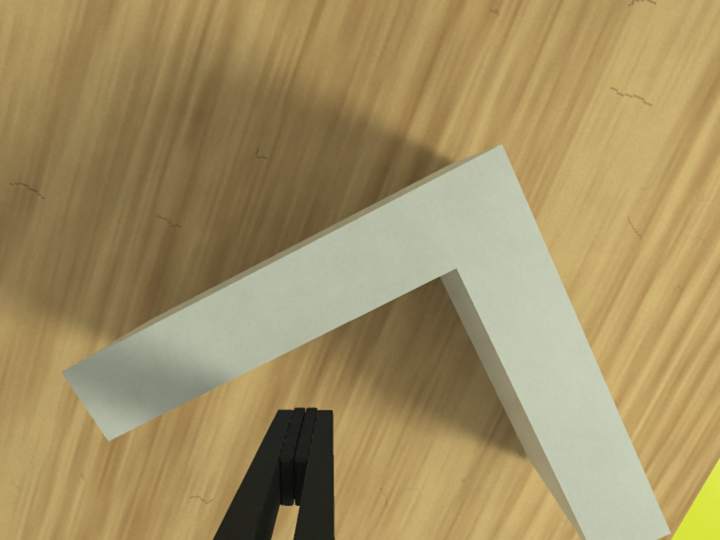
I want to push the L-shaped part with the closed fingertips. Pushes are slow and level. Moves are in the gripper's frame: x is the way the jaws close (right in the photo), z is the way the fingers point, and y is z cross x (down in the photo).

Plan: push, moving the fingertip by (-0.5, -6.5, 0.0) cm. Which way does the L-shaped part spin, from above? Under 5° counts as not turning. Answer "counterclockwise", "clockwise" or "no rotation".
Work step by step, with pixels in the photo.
The push goes from (306, 426) to (272, 97).
In the photo, it goes mostly up.
The center of mass is at (407, 322). Projected to the push's height, it's at (414, 340).
The push's line passes left of the center of mass.
Pushing up, left of the center of mass, turns it clockwise.
Answer: clockwise

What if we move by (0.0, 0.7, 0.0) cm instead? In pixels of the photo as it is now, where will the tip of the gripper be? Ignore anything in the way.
(306, 457)

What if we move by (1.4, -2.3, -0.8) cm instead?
(376, 336)

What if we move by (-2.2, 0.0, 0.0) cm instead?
(198, 425)
